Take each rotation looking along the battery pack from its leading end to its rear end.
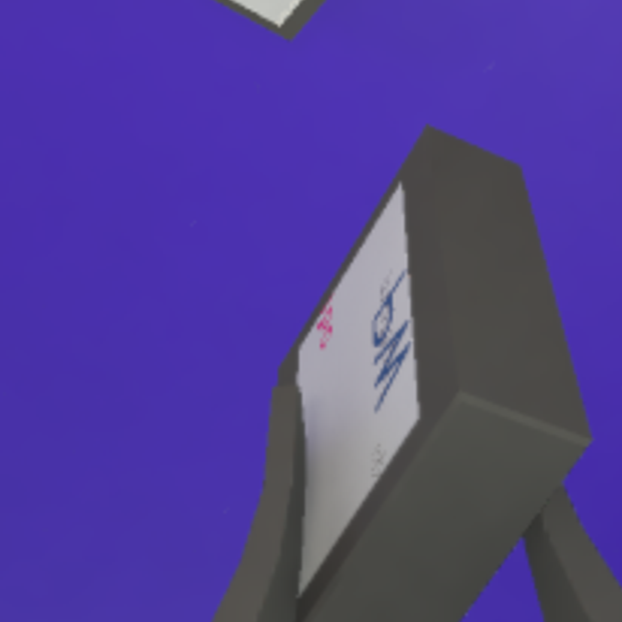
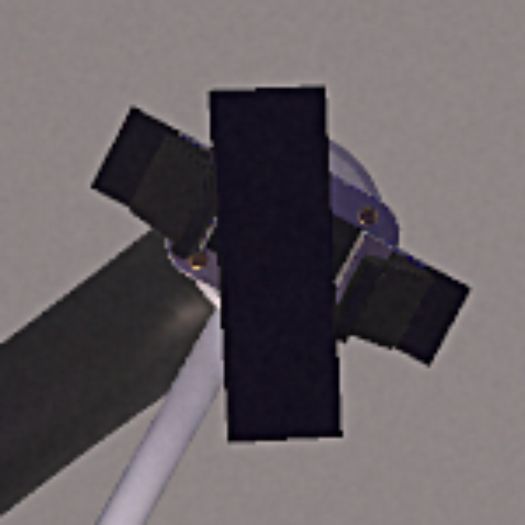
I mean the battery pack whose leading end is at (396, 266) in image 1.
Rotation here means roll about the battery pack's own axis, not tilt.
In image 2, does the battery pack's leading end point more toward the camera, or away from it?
Toward
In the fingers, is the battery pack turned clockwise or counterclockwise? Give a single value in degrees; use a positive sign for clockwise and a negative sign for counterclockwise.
-31
